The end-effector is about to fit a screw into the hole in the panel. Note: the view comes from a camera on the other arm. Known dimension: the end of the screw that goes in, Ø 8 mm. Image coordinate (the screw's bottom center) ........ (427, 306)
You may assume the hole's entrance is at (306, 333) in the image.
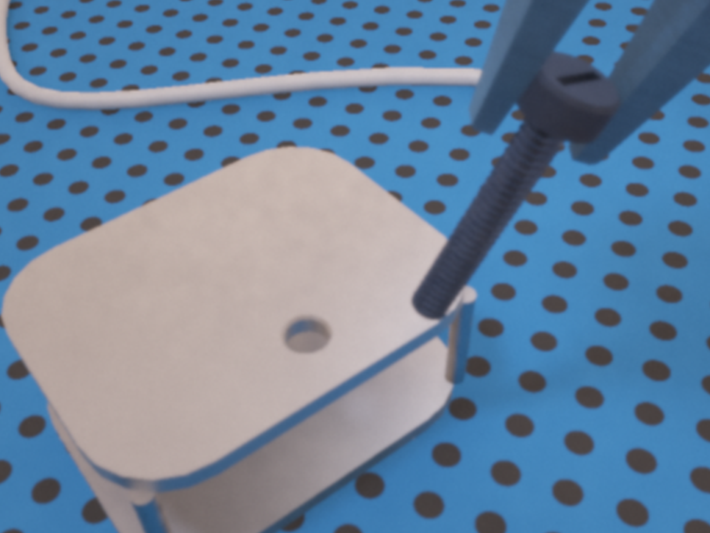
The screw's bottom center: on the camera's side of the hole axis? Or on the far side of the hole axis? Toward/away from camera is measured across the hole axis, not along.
Far side
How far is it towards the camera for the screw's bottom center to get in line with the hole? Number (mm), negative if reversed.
+2.4
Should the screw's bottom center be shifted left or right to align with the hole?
Left
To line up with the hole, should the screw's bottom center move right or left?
Left
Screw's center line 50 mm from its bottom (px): (558, 109)
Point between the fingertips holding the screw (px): (530, 141)
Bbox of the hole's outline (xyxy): [283, 317, 328, 351]
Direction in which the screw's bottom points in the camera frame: [-0.32, 0.63, 0.71]
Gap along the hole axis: 5.6 mm
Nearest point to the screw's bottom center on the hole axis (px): (304, 316)
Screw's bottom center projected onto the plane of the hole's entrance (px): (426, 324)
